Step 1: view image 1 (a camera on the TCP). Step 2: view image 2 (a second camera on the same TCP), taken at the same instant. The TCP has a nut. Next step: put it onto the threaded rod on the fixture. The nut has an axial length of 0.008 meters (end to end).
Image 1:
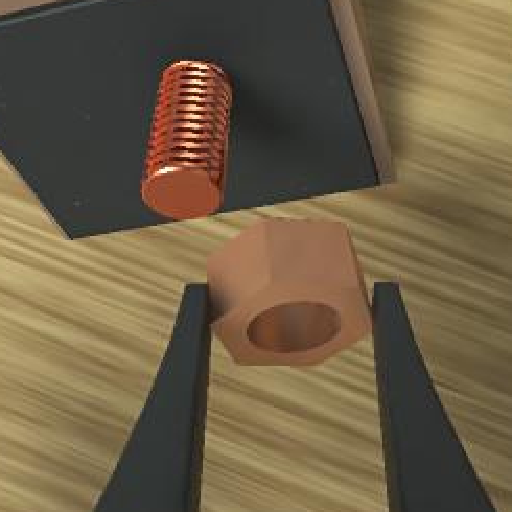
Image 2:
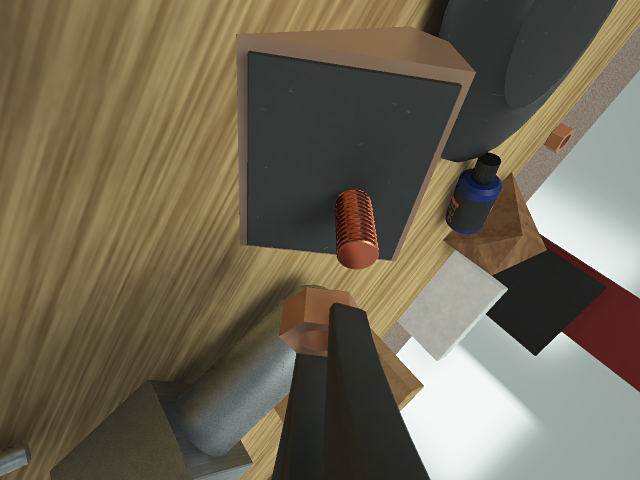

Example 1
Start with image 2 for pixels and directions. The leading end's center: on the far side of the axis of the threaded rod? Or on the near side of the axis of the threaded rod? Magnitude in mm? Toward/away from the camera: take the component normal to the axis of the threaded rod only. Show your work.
Image 2: leading end at [322, 306], threaded rod at [357, 256]
Image 1: leading end at [285, 261], threaded rod at [182, 196]
Let g be the gap along the axis, d the offset away from image 2's camera, and s the offset to the right in image 2
s ≈ -8.5 mm
In image 2 it looks 11.0 mm out along the axis: 0.72 g + 0.69 d + 0.05 s = 11.0
In image 1 it looks 6.1 mm out along the axis: 0.77 g - 0.38 d - 0.5 s = 6.1
Solving: g = 7.0 mm, d = 9.3 mm
=> Far side, 9.3 mm
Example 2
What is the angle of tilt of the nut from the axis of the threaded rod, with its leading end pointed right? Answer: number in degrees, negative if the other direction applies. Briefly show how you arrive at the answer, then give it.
Leading end at [322, 306]
10 mm back along its center line: [320, 347]
If it were straight, that would be at [322, 345]
The difference has a component of 2.4 px left
At about 4.66 px/mm, that's 2.4 / 4.66 = 0.5 mm
Its back end leans asin(0.5 / 10) = 3° that way, so its leading end points right
=> +3
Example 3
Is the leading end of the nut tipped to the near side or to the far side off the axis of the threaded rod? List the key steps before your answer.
If it were straight, the nut would be seen about 54° from end-on
It's seen about 60° from end-on
Its back end leans 60 - 54 = 6° to the far side, so its leading end points to the near side
=> Near side
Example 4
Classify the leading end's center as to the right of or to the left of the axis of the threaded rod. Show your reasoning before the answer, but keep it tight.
Leading end at [322, 306], threaded rod at [357, 256]
Gap along the axis ≈ 6.9 mm
Pushed straight on, it lands at [322, 283]
Its miss has a component of 36.0 px left
Scale that way ≈ 4.21 px/mm
Offset = 36.0 / 4.21 = 8.6 mm
=> Left
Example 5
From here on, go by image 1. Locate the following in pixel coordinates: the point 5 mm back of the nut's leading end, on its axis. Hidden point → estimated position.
[290, 299]
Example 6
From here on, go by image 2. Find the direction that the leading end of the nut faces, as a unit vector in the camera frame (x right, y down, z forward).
[0.05, -0.76, 0.65]
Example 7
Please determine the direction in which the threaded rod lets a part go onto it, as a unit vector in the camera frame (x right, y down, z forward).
[0.01, -0.69, 0.73]
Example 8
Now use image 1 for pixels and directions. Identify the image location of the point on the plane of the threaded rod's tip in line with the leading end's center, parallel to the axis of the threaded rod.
[285, 213]
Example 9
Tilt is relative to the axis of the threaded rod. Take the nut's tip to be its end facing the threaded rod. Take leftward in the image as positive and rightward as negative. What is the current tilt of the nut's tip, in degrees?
7°
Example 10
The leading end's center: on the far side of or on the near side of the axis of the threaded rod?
Far side
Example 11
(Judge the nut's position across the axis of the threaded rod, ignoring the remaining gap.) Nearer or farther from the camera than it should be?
farther
